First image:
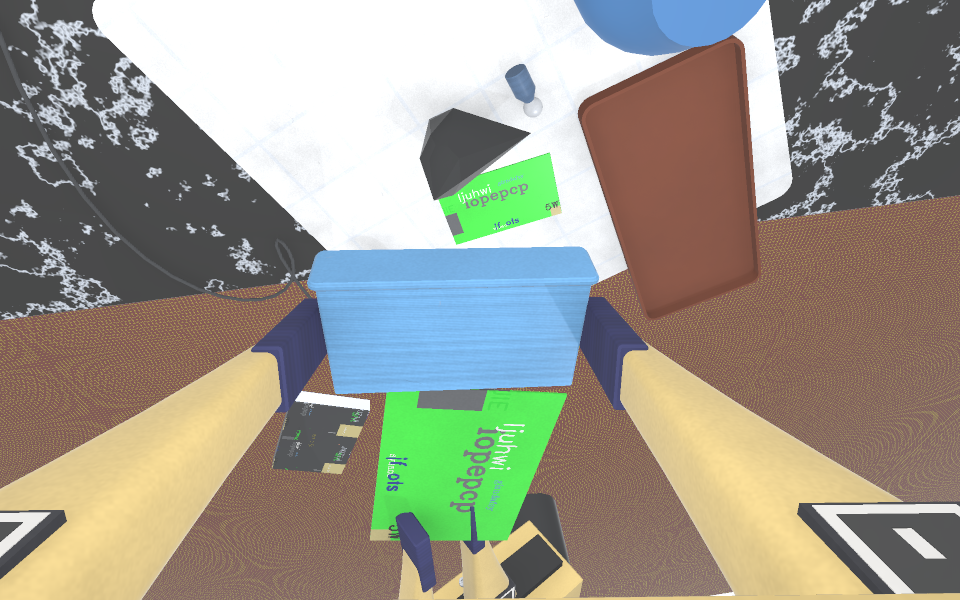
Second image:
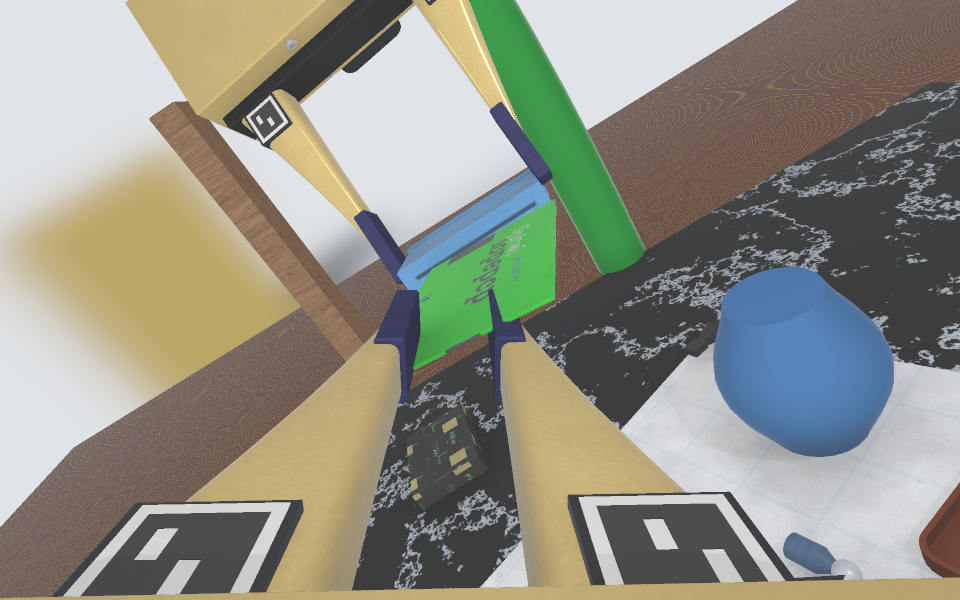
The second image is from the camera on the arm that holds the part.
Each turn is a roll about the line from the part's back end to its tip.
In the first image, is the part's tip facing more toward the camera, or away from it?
Toward
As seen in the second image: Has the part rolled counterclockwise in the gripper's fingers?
Yes
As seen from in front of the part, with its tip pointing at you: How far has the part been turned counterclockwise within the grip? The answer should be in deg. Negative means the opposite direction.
-32
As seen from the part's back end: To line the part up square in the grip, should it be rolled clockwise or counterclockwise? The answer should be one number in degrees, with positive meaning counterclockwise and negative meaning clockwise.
-32
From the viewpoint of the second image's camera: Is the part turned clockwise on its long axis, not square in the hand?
No
